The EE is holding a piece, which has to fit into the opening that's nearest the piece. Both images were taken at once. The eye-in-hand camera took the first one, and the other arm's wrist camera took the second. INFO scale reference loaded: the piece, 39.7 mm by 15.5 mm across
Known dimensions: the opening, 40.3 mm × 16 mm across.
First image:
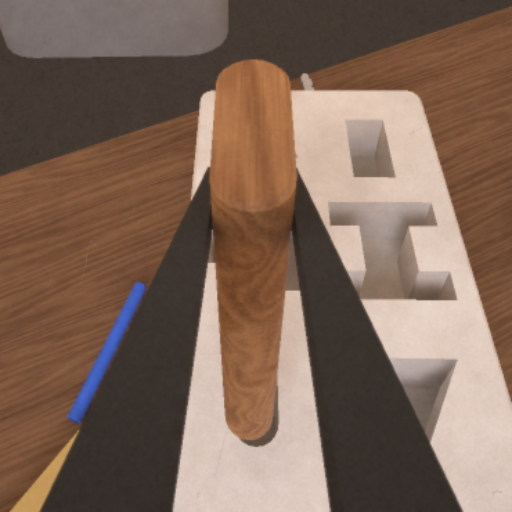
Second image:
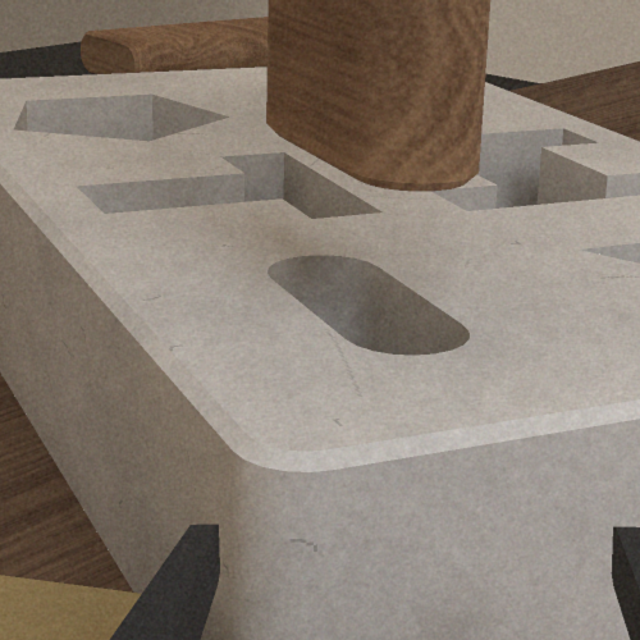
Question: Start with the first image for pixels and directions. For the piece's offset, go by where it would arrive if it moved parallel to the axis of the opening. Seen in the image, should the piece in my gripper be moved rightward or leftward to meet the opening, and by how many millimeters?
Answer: Rightward, 2 mm
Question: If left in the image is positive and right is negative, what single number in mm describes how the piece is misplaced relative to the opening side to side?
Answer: +2 mm
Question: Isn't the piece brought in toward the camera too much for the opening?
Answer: Yes
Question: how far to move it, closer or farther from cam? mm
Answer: farther, 4 mm
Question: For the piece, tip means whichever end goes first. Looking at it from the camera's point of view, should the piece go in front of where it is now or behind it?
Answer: behind
